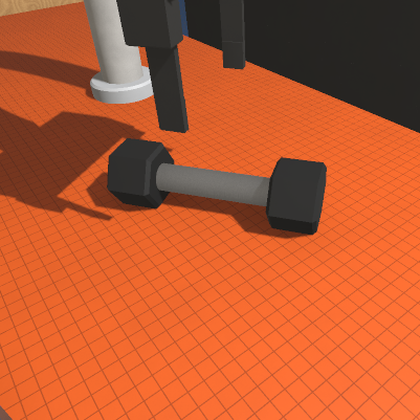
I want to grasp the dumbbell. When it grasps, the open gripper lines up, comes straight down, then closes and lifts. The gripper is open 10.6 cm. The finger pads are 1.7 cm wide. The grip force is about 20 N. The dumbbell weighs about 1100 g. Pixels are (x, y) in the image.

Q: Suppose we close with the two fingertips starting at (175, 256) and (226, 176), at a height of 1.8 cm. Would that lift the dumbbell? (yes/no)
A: yes
